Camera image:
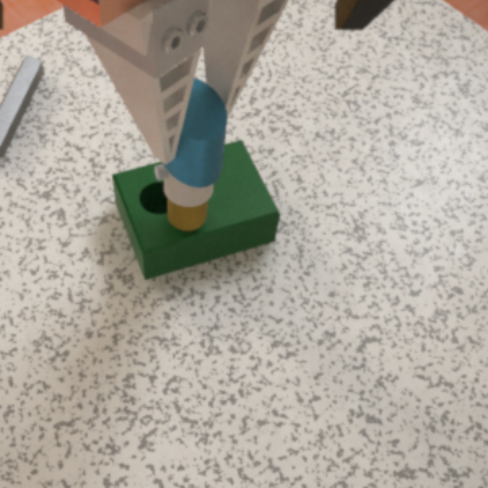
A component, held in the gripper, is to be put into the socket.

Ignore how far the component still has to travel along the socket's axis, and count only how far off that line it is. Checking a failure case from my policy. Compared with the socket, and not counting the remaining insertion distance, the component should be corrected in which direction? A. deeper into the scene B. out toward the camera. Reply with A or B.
A
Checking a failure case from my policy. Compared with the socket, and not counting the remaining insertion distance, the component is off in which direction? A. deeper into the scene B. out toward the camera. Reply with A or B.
B
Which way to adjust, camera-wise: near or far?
Far.
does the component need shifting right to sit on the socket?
no
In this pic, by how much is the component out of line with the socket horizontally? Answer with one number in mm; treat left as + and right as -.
-10 mm
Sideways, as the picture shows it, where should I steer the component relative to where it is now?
Further left
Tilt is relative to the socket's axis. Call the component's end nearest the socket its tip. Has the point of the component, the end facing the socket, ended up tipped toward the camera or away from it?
Toward the camera
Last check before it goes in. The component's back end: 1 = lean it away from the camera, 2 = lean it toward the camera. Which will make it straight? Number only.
2
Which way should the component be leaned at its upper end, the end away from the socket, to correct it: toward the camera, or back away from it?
Toward the camera
